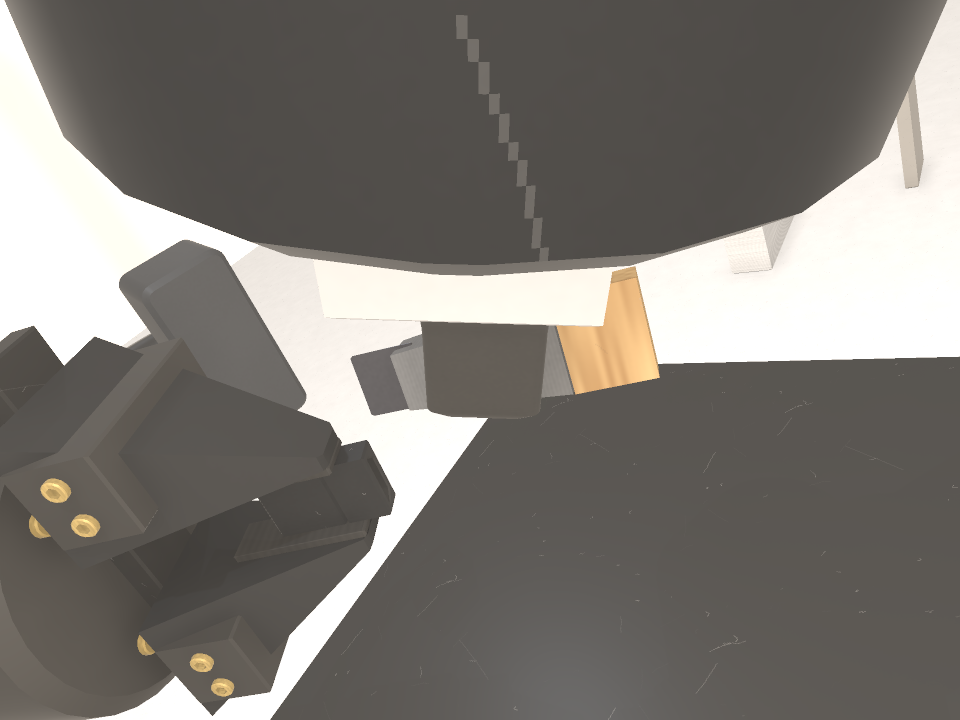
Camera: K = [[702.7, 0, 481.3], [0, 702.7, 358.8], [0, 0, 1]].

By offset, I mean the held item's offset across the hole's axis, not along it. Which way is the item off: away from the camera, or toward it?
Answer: toward
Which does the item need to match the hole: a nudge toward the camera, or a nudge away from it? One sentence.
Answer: It needs a nudge away from the camera.
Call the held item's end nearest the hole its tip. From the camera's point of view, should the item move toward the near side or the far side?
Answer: Toward the far side.
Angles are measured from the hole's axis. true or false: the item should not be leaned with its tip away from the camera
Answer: true
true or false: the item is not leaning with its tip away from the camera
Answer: false
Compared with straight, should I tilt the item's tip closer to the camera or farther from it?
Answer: Closer to the camera.
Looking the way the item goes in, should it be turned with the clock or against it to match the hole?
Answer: Against it
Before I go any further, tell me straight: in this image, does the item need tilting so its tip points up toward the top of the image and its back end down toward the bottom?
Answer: No
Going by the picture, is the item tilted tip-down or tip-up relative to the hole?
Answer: tip-up
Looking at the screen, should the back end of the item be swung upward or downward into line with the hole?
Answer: upward
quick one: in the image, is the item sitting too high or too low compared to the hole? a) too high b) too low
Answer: a
